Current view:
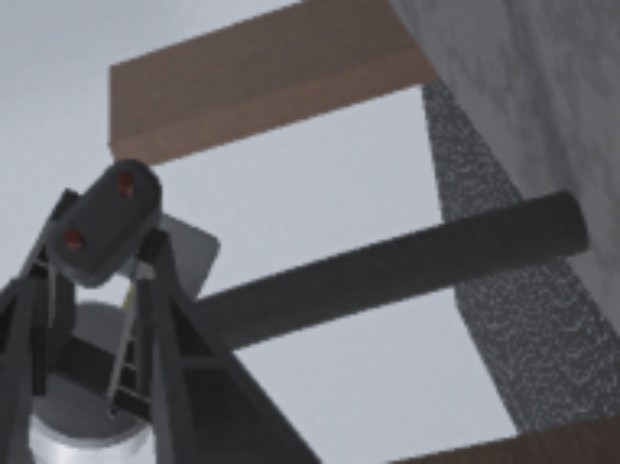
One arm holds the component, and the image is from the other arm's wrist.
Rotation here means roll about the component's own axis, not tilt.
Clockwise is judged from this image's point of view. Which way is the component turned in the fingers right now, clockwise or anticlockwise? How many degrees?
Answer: clockwise, 18°
